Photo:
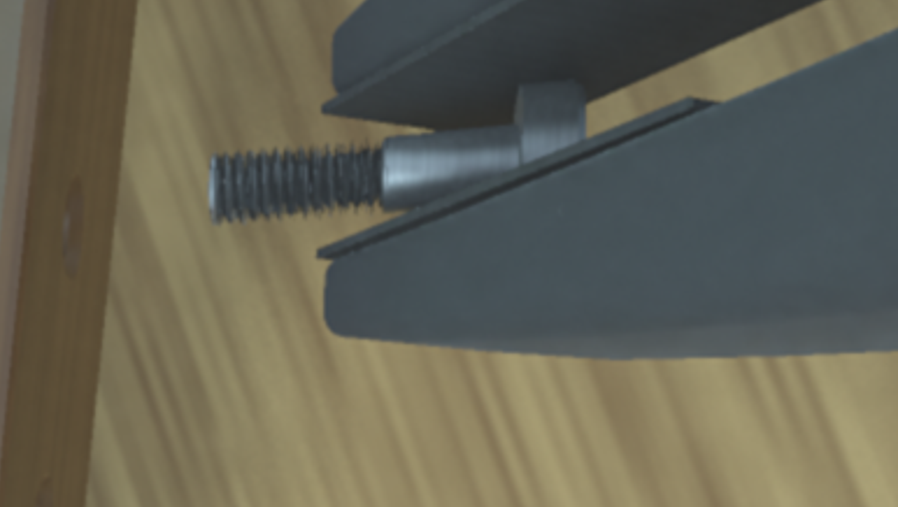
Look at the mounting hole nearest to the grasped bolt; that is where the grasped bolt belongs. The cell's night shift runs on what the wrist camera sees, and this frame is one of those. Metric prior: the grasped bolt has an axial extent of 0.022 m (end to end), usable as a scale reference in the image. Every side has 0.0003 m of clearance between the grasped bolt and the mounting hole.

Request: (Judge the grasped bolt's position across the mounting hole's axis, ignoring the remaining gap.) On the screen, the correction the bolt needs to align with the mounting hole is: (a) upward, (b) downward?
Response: (b) downward
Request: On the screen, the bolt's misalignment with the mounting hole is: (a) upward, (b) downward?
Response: (a) upward
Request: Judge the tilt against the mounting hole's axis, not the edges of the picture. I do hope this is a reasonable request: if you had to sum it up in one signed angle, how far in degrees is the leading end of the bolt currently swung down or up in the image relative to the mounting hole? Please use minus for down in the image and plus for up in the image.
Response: -5°
